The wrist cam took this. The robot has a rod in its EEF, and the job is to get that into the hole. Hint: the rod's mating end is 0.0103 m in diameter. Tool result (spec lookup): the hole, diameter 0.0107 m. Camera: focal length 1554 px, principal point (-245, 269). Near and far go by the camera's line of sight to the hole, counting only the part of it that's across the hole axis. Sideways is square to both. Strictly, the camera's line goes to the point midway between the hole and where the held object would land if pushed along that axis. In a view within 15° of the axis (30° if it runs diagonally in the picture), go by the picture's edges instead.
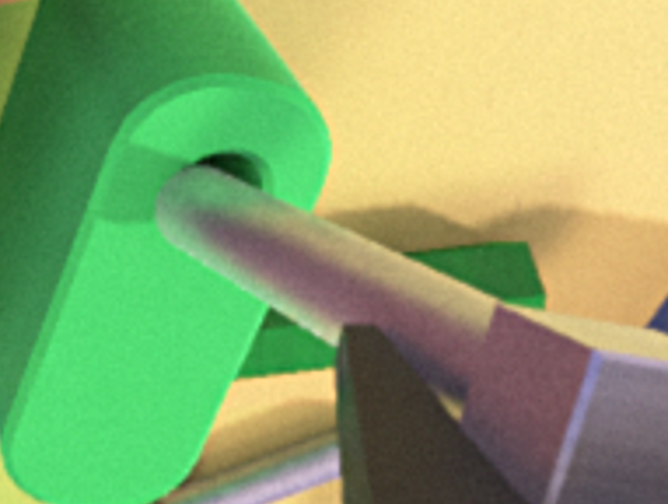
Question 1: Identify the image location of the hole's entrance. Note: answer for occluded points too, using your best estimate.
(221, 195)

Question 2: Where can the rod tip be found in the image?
(193, 206)

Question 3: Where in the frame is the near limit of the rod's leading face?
(175, 178)

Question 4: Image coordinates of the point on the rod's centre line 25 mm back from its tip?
(281, 254)

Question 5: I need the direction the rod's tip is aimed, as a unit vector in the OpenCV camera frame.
[-0.10, -0.24, 0.97]

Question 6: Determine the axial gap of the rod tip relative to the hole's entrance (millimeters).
1.6

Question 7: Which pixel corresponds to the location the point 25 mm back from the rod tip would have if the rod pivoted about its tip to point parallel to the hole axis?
(254, 322)

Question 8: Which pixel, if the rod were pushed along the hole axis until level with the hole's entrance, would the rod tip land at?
(190, 200)

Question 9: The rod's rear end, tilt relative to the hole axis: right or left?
right

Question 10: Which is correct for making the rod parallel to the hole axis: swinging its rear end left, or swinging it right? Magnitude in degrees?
13° left

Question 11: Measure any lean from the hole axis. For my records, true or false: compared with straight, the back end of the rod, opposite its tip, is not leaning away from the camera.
True

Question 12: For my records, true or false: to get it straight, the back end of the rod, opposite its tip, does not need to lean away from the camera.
False

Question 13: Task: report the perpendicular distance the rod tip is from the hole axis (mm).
3.7
